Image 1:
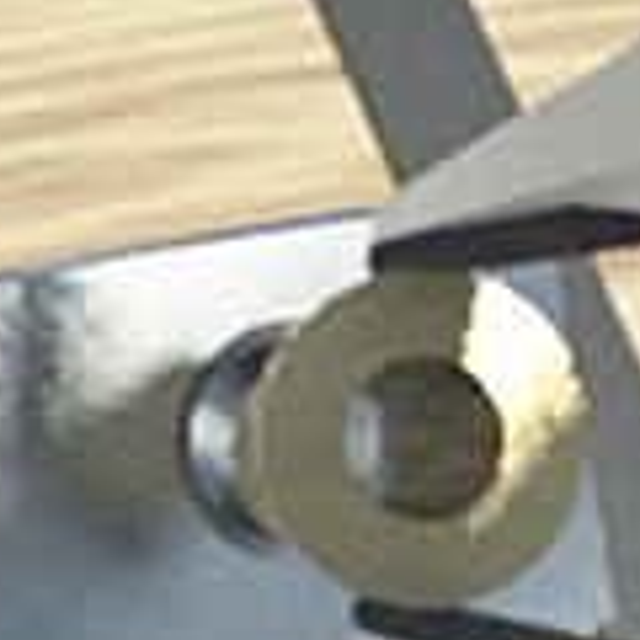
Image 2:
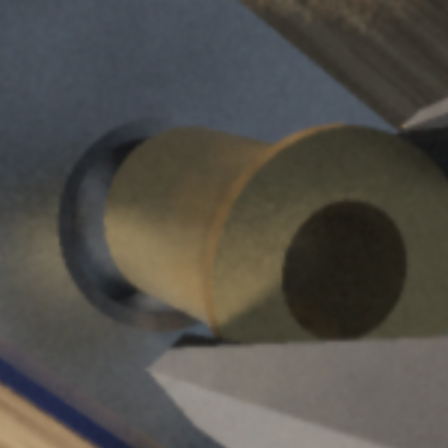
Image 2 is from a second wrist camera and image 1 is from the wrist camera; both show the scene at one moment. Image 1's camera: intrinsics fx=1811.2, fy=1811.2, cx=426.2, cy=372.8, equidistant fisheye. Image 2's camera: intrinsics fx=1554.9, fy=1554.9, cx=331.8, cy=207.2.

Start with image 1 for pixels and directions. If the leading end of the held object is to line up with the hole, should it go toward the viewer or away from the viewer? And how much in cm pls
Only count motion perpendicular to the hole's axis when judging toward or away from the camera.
Toward, 0.06 cm
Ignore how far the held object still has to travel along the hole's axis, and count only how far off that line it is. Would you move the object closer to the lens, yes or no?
Yes
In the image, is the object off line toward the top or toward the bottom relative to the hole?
Toward the bottom
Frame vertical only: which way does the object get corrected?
Toward the top
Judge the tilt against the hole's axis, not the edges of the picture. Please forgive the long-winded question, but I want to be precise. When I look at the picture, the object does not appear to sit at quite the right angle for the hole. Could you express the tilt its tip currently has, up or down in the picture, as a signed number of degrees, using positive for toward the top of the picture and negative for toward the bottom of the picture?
-2°
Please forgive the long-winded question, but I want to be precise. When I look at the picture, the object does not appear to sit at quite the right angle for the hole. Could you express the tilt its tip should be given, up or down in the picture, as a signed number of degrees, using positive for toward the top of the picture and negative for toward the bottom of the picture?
+2°
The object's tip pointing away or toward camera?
away
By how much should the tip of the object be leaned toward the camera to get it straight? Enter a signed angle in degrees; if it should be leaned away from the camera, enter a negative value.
10°
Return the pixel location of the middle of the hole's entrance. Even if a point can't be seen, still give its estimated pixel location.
[294, 441]
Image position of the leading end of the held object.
[330, 451]
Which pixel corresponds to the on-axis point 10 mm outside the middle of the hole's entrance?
[334, 443]
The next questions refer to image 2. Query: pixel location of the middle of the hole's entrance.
[163, 224]
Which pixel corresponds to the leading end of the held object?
[188, 214]
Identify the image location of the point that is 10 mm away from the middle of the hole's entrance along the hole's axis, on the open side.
[194, 223]
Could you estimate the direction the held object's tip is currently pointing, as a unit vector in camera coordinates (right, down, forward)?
[-0.48, -0.14, 0.86]
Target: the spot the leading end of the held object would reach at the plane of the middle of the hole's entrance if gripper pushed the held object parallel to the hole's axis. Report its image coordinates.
[164, 215]
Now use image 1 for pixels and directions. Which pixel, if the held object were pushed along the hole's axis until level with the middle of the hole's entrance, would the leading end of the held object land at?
[300, 449]
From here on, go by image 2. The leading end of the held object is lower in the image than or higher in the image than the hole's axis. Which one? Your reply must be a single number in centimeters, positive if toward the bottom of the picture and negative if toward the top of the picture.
-0.10
